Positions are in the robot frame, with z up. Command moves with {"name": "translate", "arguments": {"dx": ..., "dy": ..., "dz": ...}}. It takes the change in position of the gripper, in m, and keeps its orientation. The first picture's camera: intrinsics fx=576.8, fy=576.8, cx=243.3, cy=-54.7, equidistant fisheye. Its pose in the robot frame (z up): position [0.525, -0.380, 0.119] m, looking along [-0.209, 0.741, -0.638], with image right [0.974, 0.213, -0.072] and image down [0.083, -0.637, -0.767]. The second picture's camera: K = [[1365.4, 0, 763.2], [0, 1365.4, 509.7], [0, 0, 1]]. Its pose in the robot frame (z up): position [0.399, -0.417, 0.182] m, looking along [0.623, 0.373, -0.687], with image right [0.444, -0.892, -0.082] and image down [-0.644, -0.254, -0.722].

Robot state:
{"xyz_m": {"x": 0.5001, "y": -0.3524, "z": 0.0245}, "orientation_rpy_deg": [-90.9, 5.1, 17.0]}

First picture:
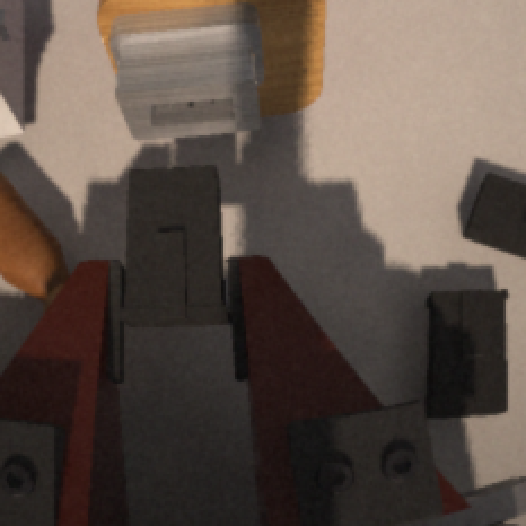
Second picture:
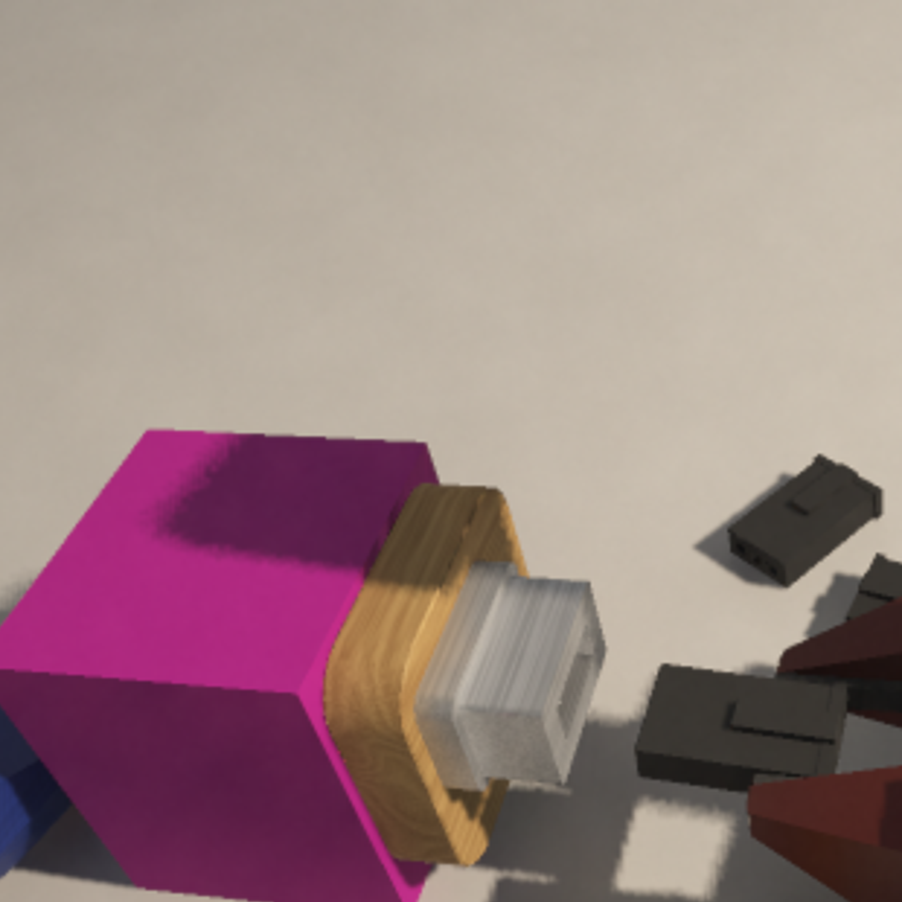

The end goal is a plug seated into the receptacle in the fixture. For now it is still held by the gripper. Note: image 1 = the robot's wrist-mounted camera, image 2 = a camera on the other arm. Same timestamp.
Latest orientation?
[-90.9, 5.1, 17.0]

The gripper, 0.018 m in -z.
{"name": "translate", "arguments": {"dx": 0.0000, "dy": 0.0000, "dz": -0.0180}}
